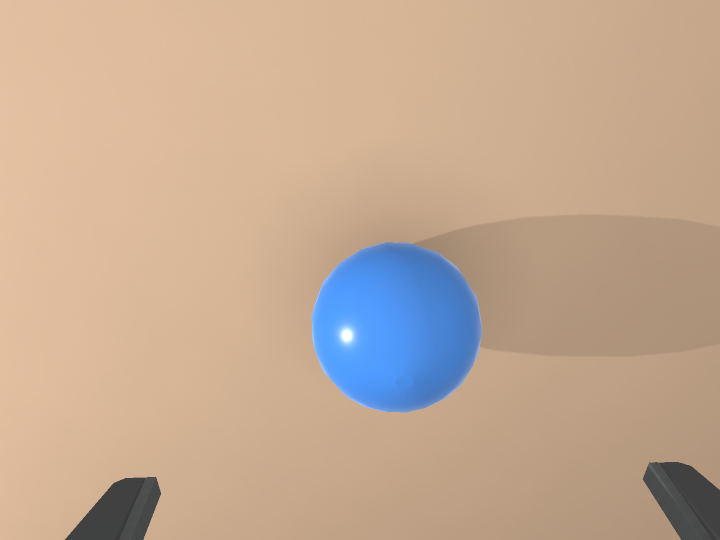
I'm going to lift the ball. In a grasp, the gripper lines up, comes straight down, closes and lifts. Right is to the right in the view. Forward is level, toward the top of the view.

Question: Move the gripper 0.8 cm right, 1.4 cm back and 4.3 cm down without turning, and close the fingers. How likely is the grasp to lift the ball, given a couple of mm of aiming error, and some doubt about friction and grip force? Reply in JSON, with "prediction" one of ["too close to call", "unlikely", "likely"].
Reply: {"prediction": "unlikely"}
